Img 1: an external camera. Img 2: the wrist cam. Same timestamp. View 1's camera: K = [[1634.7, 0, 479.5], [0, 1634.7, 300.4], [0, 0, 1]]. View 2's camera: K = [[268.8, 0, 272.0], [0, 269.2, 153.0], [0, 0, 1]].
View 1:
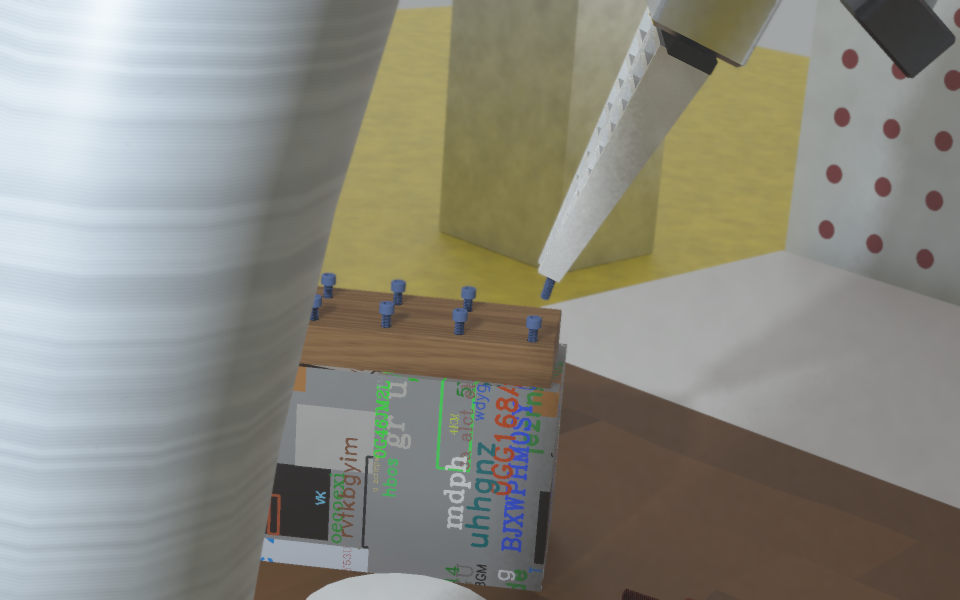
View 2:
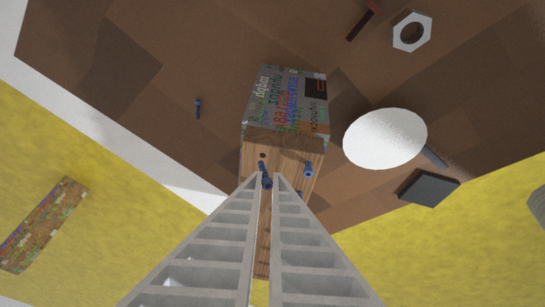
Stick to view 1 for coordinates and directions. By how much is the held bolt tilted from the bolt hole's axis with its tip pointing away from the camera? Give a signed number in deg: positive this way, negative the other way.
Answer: +17
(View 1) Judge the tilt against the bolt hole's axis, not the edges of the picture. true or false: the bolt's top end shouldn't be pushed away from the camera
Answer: false
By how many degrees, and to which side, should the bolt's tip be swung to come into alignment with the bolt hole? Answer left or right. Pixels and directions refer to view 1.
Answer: 12 degrees, right
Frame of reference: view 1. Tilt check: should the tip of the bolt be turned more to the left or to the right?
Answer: right
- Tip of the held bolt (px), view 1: (544, 297)
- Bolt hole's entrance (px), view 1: (538, 317)
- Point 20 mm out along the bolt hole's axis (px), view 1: (541, 271)
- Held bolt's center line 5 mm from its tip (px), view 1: (548, 288)
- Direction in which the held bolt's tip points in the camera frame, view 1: [-0.25, 0.78, 0.57]
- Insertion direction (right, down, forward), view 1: [-0.07, 0.95, 0.31]
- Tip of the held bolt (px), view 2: (260, 162)
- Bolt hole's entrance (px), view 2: (262, 155)
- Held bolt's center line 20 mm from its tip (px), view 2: (266, 182)
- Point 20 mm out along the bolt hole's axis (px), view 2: (258, 178)
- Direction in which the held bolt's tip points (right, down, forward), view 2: [-0.20, -0.51, 0.84]
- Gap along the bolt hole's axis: 9 mm
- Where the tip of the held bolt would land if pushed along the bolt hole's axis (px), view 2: (262, 152)
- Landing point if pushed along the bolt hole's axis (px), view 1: (543, 317)
